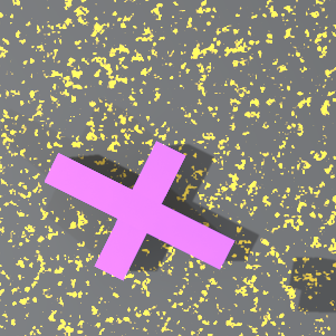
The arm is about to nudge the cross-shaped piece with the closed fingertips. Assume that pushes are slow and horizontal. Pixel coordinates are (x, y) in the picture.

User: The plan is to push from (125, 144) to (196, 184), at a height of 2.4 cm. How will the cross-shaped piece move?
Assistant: It slides, and turns clockwise by about 45° (seen from above).
